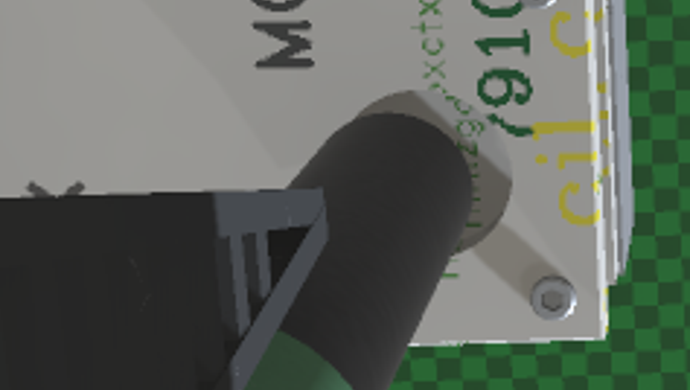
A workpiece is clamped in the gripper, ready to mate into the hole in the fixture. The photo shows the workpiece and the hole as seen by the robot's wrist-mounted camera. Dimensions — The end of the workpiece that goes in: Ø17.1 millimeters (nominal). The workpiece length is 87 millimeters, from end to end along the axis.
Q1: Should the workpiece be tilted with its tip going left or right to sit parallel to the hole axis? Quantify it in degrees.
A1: 0°
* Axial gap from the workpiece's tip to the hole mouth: 7.9 mm
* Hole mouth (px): (422, 175)
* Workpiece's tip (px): (392, 190)
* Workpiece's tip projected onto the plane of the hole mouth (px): (404, 171)
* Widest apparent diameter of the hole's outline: 180 px
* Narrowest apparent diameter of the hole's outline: 167 px

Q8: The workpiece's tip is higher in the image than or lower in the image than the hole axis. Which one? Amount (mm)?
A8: 0.5 mm higher
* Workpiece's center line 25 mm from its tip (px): (347, 260)
